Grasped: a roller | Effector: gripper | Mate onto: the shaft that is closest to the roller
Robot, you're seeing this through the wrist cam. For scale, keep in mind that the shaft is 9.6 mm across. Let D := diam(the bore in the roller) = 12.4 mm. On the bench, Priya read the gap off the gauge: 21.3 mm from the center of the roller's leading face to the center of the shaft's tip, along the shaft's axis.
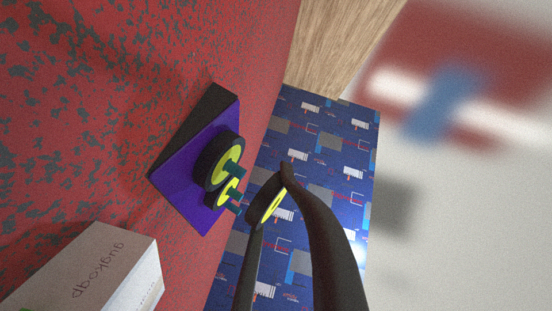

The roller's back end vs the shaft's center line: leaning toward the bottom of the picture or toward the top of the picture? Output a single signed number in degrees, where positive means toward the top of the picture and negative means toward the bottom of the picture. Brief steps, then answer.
Leading end at [264, 194]
10 mm back along its center line: [274, 202]
If it were straight, that would be at [274, 201]
The difference has a component of 1.0 px toward the bottom of the picture
At about 1.28 px/mm, that's 1.0 / 1.28 = 0.8 mm
Its back end leans asin(0.8 / 10) = 5° that way, so its leading end points toward the top of the picture
Answer: -5
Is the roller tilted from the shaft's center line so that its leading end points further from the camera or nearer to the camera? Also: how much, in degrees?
7 deg further
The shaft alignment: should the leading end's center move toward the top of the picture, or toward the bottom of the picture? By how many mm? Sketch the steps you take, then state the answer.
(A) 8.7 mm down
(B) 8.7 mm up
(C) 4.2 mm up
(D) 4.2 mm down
Leading end at [264, 194], shaft at [243, 175]
Gap along the axis ≈ 21.3 mm
Pushed straight on, it lands at [242, 180]
Its miss has a component of 5.3 px toward the bottom of the picture
Scale that way ≈ 1.27 px/mm
Offset = 5.3 / 1.27 = 4.2 mm
Answer: C
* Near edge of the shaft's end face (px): [242, 174]
